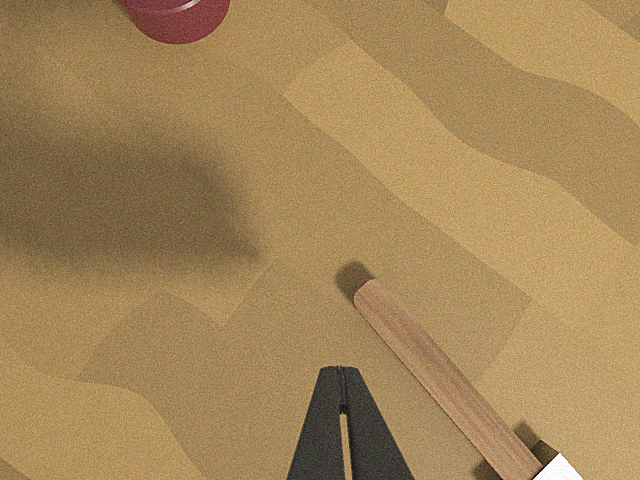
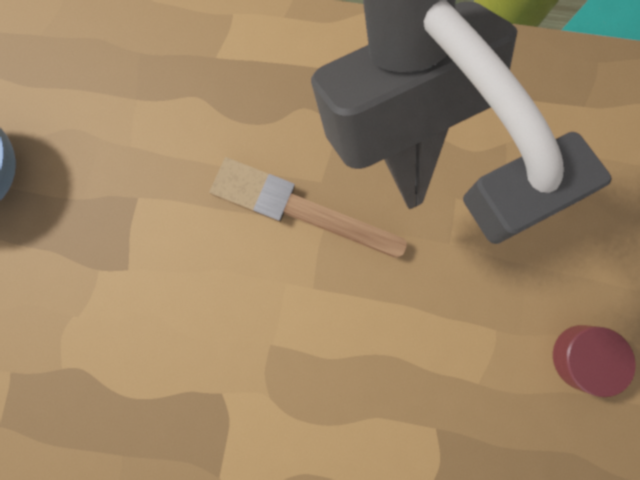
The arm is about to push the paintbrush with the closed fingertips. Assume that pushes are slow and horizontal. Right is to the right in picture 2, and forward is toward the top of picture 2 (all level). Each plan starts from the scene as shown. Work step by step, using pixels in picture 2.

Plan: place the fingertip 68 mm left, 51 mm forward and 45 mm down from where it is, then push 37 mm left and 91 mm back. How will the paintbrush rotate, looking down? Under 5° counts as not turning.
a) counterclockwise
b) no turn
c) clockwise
Center of mass: (294, 206)
Path: (330, 163) to (290, 259)
Looking along the push, its line passes 16 mm left of the center of mass.
Pushing on the left turns it clockwise.
Answer: c

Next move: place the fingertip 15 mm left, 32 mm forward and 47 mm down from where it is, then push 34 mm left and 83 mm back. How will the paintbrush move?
Center of mass: (294, 206)
Path: (387, 183) to (352, 271)
Looking along the push, its line passes 73 mm left of the center of mass.
Pushing on the left turns it clockwise.
Answer: It slides, and turns clockwise by about 25° (seen from above).

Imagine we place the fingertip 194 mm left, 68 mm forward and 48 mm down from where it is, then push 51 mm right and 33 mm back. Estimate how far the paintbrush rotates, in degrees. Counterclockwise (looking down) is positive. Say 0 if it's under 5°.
Center of mass: (294, 206)
Path: (199, 147) to (251, 180)
Looking along the push, its line passes 1 mm right of the center of mass.
That leaves almost no lever to turn it.
Answer: 0
